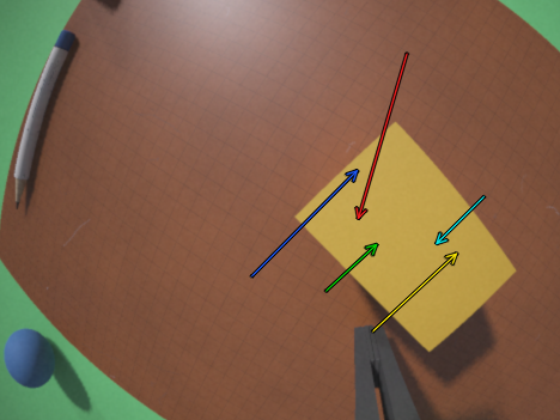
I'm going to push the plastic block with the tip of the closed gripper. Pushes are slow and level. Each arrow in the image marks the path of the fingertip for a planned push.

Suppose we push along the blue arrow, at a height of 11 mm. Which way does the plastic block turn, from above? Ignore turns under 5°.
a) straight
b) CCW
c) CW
c
